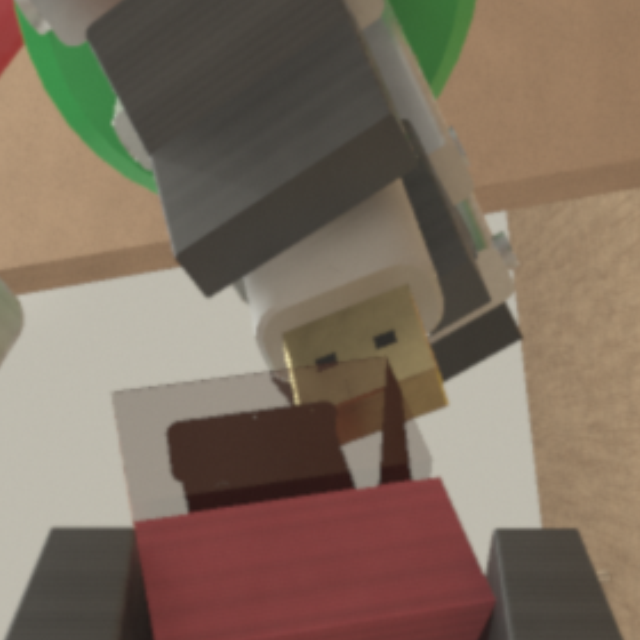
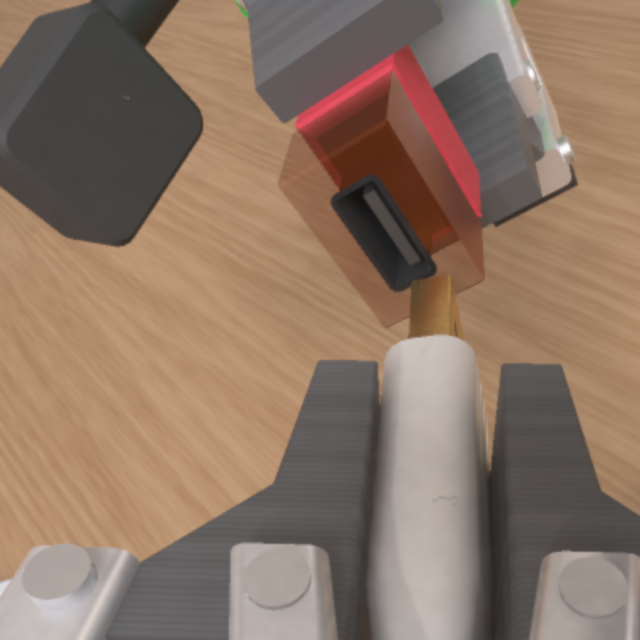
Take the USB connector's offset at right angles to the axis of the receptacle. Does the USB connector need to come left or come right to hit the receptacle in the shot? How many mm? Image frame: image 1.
Left, 10.2 mm
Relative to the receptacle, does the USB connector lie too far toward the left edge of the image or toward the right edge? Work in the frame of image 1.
It lies too far toward the right edge.
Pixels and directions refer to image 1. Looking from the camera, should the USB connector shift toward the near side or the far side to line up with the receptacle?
Near side
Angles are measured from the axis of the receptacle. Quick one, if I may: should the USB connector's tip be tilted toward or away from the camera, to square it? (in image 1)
Toward
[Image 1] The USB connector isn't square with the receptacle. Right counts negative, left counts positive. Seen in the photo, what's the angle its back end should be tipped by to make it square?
4°
